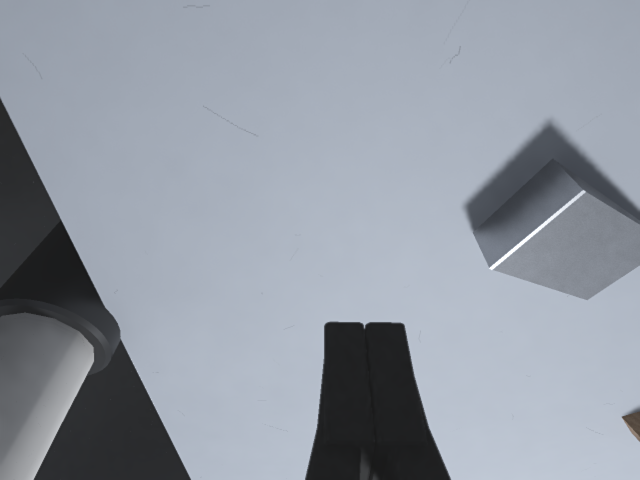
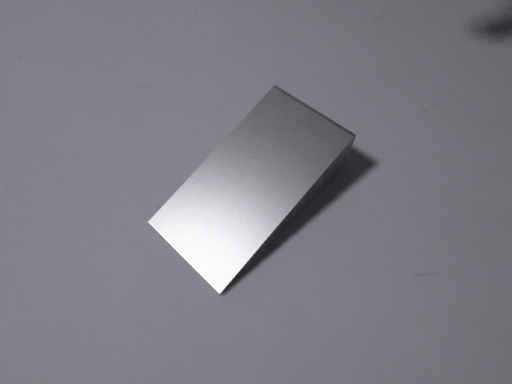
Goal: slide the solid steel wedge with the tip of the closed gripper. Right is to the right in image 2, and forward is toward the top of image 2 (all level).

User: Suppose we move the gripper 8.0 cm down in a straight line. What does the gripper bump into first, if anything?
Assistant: Nothing
